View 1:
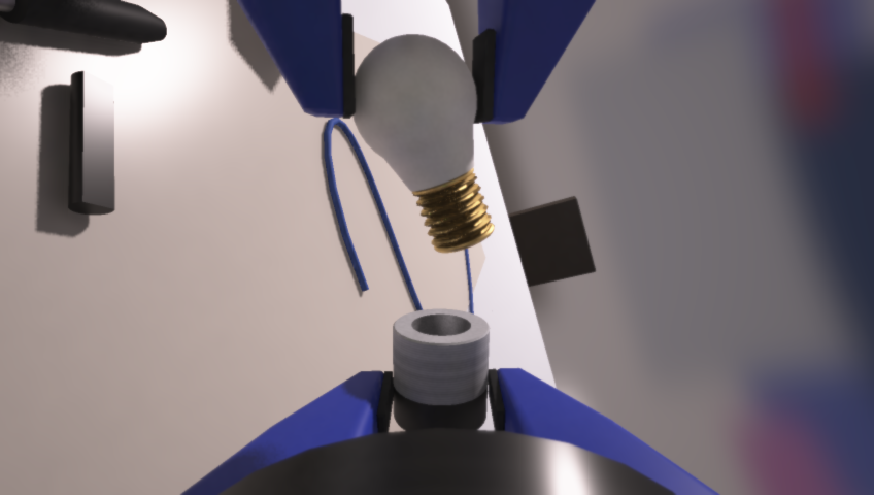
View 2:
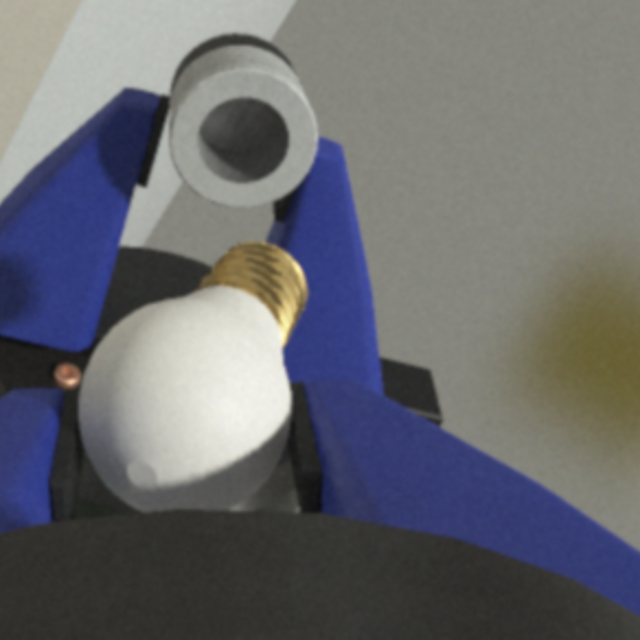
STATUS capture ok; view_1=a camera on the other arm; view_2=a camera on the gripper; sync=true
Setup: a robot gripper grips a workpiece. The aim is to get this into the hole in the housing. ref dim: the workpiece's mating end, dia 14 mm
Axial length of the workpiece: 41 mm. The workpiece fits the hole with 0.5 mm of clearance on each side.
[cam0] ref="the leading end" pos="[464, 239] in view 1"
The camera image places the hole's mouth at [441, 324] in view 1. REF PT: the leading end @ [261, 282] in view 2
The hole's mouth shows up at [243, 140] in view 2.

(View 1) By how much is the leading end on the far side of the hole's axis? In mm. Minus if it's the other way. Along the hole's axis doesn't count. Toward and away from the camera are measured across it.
-11.8

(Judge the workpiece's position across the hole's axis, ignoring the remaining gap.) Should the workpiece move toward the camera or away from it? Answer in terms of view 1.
away

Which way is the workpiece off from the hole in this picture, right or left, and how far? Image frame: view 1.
Right, 5.0 mm

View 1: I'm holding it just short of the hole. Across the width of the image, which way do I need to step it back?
To the left.

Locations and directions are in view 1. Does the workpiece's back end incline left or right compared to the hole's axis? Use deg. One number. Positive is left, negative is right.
21

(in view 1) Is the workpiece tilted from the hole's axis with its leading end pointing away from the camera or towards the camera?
away

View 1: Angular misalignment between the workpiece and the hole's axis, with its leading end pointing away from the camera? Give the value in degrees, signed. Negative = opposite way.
8
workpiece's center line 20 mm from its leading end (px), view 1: [431, 149]
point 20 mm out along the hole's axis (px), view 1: [442, 245]
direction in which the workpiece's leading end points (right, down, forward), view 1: [0.35, 0.89, 0.29]
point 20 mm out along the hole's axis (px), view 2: [253, 190]
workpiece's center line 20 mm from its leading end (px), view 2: [213, 360]
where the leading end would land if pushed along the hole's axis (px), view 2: [249, 212]
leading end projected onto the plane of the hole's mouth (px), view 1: [462, 344]
